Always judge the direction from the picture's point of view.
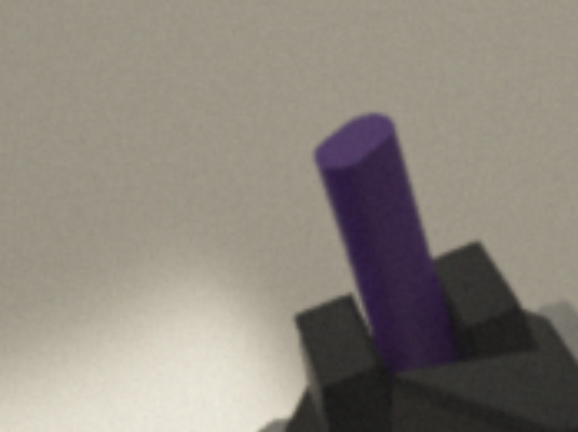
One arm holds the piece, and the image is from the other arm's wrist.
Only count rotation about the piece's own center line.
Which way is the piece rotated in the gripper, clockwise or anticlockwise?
Anticlockwise
